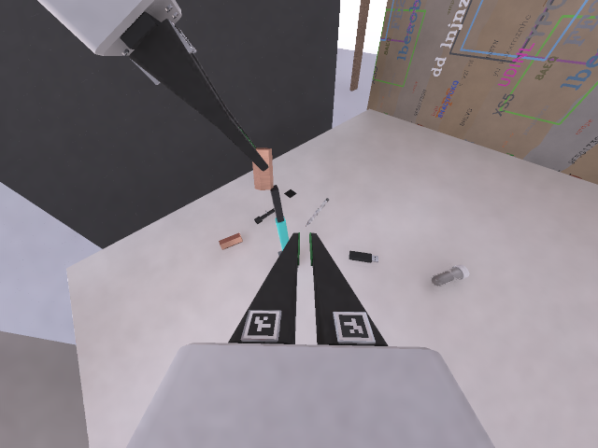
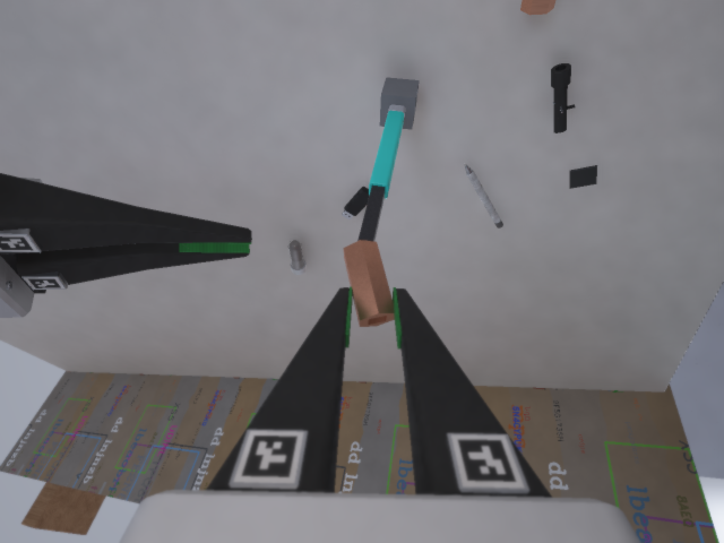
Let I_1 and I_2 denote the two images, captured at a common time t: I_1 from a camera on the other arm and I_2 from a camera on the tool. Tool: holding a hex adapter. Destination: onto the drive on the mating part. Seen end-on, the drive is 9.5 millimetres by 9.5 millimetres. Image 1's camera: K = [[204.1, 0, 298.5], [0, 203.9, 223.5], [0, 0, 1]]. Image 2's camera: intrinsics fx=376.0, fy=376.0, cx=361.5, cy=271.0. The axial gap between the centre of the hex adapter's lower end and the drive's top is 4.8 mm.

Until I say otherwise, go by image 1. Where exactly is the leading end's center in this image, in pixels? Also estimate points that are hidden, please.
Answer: (264, 188)
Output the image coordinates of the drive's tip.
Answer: (273, 188)
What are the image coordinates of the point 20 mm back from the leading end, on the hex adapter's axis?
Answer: (263, 170)
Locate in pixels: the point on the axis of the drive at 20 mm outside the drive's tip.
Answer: (271, 174)
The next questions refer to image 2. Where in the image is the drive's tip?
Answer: (362, 255)
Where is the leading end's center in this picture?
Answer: (359, 249)
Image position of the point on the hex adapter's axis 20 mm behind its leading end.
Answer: (367, 280)
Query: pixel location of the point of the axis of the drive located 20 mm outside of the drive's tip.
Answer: (356, 282)
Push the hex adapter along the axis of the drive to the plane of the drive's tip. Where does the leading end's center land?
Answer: (361, 243)
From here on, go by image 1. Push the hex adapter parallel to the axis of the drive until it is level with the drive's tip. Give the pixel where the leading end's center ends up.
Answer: (265, 191)
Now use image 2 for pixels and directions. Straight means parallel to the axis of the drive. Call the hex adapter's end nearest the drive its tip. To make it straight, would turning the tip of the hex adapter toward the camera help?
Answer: No
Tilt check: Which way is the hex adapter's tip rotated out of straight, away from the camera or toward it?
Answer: The tip is rotated 9° toward the camera.
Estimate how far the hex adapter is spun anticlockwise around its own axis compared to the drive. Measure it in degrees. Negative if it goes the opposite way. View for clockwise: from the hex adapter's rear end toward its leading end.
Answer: -1
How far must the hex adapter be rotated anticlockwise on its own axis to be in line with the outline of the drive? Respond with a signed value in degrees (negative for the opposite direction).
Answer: 1
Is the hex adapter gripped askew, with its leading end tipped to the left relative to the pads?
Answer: Yes
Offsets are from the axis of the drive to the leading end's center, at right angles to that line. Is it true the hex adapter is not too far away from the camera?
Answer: Yes
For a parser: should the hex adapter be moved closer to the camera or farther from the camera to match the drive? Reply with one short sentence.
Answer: It should be moved farther from the camera.
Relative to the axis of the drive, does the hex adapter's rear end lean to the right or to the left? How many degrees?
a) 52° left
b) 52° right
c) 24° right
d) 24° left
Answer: c
